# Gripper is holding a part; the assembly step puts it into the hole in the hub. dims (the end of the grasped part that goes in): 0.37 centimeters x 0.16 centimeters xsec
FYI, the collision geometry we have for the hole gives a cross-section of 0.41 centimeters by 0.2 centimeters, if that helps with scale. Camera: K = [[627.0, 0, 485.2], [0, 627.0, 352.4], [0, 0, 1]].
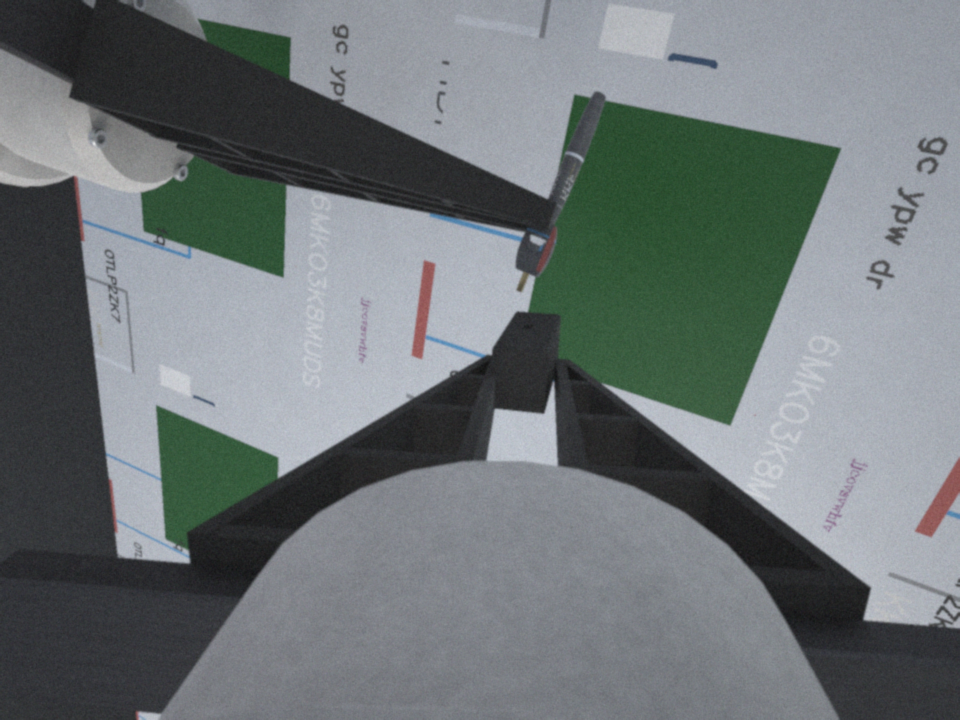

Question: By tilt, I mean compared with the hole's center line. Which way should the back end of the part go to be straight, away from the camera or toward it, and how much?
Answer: Toward the camera, 11 degrees.
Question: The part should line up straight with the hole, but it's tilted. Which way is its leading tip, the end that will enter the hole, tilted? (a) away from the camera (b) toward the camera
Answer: b
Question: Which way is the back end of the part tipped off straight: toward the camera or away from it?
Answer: The back end is tipped away from the camera.
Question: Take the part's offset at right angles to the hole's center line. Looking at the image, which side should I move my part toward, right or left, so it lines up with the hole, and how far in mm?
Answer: Right, 2.8 mm
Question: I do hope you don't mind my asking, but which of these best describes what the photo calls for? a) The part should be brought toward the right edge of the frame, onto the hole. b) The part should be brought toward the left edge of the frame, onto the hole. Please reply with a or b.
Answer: a
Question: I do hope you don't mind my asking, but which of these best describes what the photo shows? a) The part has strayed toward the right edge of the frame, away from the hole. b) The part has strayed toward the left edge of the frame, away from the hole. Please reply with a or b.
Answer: b
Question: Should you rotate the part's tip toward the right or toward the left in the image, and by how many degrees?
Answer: Toward the right, 20°
